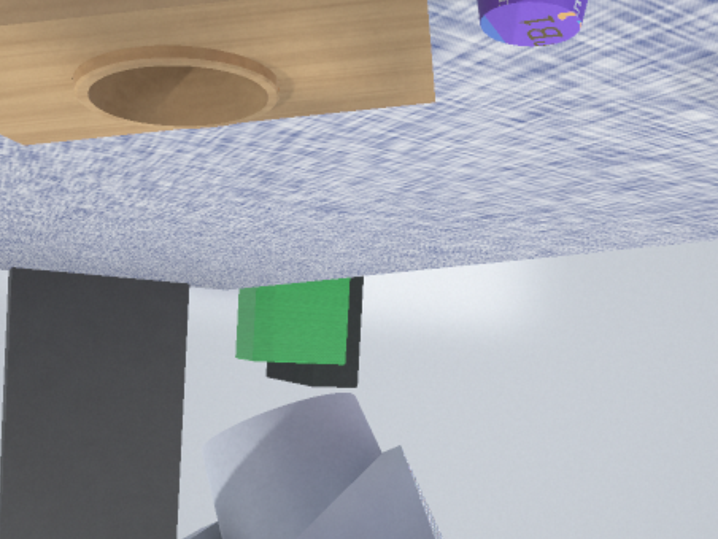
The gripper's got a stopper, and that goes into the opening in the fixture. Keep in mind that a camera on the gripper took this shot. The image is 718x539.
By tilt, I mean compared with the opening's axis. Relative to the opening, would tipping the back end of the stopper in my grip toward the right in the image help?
No
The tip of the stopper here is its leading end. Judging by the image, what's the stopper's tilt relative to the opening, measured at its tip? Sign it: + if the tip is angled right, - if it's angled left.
-12.3°
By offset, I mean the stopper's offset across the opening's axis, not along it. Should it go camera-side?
No.
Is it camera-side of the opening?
Yes.
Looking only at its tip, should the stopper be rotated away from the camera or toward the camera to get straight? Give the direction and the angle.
Toward the camera, 16.7°
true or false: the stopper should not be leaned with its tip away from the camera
true
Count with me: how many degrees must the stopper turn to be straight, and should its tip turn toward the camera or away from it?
16.7 degrees, toward the camera.
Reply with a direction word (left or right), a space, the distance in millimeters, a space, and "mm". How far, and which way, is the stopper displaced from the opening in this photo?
right 10.8 mm
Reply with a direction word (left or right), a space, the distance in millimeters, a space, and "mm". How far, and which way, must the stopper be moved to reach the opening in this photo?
left 10.8 mm
